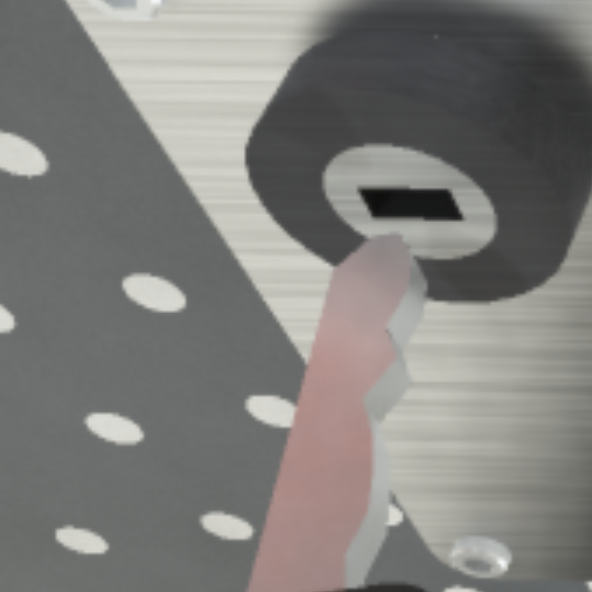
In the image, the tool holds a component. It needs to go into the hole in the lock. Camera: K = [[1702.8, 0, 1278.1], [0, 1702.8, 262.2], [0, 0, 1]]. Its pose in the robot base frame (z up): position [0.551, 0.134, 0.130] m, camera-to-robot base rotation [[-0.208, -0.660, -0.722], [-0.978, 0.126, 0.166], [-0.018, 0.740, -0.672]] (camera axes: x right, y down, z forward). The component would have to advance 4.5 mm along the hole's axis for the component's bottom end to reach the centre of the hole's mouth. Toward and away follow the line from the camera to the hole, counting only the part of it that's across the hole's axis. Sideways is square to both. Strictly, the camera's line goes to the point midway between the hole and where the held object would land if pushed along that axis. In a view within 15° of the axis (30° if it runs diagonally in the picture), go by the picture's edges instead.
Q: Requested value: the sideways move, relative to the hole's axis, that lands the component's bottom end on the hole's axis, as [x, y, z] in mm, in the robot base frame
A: [0.1, 0.3, 0.0]

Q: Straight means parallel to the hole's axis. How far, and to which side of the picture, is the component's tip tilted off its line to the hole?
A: 9° to the left

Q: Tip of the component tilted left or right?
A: Left

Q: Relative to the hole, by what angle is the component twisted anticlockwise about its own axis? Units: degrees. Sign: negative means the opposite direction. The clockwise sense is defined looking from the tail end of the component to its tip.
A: 2

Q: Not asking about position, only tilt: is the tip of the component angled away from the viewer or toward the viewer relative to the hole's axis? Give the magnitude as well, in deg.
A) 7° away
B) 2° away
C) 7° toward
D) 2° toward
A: A

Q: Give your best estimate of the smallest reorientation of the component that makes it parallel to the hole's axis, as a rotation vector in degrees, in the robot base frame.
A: [-11, 2, 0]
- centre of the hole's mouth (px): (411, 203)
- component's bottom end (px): (393, 247)
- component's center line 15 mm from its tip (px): (356, 404)
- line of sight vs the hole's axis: 52°
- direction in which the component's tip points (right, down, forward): [-0.18, -0.72, 0.67]
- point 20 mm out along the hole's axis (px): (305, 413)
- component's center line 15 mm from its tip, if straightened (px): (312, 408)
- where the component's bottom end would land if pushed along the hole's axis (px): (415, 203)
